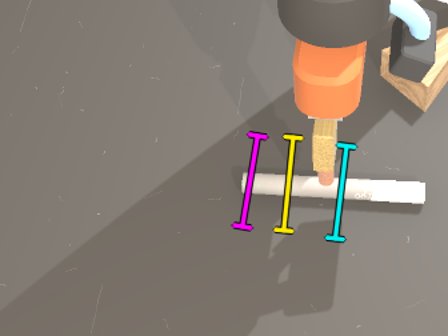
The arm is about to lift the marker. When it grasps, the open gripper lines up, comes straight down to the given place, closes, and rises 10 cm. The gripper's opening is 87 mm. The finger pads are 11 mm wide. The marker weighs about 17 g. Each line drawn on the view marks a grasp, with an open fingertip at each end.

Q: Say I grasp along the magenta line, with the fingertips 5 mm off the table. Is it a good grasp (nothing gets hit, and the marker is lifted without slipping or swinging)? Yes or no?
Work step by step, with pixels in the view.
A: Open fingertips: [242, 226] and [257, 135]
Way in: clear.
The fingers overlap it by 11 mm from their tips.
Width at the pads: 15 mm
Once gripped, the pads press on it head-on.
Weight: about 17 g
Center of mass: [333, 187], 67 mm horizontally from the middle of where it's gripped
The pads can hold that.
Answer: Yes
